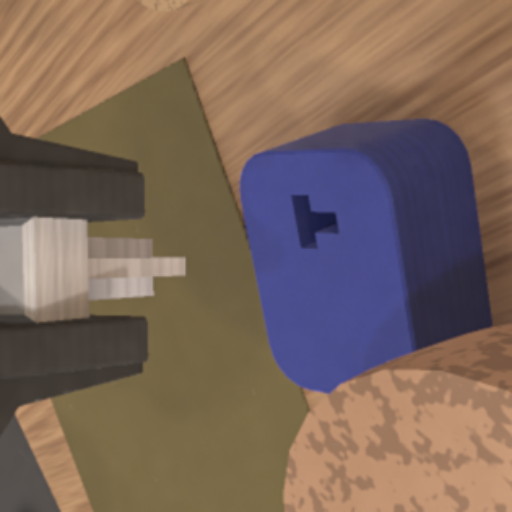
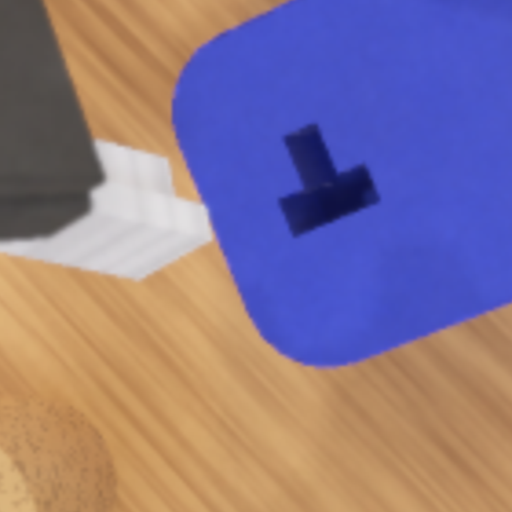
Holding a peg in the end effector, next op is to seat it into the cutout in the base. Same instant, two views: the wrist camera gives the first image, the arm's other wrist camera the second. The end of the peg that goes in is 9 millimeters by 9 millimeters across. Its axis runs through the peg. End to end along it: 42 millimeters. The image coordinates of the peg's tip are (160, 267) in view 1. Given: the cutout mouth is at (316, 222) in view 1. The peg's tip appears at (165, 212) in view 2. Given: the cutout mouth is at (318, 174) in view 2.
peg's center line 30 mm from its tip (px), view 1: (47, 269)
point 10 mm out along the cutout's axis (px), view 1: (277, 238)
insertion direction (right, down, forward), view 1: [0.74, -0.33, 0.59]
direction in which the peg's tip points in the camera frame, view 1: [0.47, -0.03, 0.88]
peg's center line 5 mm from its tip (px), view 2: (123, 201)
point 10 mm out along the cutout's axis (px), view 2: (290, 180)
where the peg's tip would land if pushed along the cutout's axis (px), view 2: (288, 184)
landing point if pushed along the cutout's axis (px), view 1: (313, 204)

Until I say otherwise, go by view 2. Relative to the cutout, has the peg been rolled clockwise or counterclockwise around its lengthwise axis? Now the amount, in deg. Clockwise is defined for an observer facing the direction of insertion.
counterclockwise, 0.6 degrees

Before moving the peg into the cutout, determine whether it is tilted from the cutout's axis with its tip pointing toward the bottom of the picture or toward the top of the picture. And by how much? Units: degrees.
down, 18.5 degrees

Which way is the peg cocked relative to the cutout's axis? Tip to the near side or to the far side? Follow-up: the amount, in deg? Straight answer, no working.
near side, 22.6 degrees

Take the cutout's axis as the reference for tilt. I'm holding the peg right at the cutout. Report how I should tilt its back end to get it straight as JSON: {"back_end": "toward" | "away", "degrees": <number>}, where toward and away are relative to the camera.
{"back_end": "toward", "degrees": 22.6}

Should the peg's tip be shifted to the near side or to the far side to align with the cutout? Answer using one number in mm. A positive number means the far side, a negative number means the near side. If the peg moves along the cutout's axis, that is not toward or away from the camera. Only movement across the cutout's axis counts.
-3.4
